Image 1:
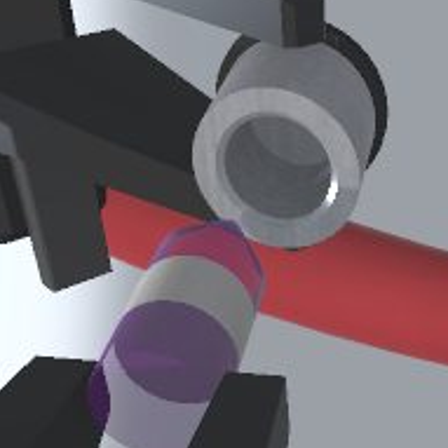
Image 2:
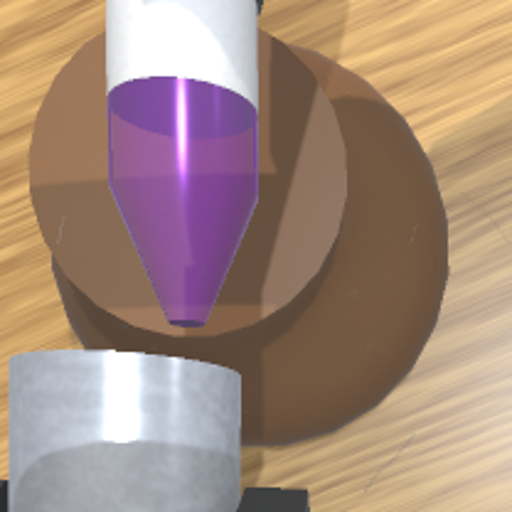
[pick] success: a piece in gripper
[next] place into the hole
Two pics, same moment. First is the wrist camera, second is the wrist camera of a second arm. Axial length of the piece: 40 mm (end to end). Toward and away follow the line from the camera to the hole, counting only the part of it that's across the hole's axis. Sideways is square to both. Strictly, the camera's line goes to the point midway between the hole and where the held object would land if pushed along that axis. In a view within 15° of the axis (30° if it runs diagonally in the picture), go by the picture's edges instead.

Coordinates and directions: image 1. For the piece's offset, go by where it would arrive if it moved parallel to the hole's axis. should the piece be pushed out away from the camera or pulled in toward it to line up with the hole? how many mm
pulled in toward the camera, 9.1 mm

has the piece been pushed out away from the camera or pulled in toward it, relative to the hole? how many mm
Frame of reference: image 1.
pushed out away from the camera, 9.1 mm

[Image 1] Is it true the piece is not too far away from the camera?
No

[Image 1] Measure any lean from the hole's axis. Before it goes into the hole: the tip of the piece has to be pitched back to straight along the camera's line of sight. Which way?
Toward the lens

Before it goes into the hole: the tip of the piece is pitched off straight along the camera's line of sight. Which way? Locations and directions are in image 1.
Away from the lens

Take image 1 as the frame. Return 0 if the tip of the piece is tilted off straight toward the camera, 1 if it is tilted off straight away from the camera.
1

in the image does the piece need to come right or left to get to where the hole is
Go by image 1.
right

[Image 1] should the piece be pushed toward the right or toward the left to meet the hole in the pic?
toward the right
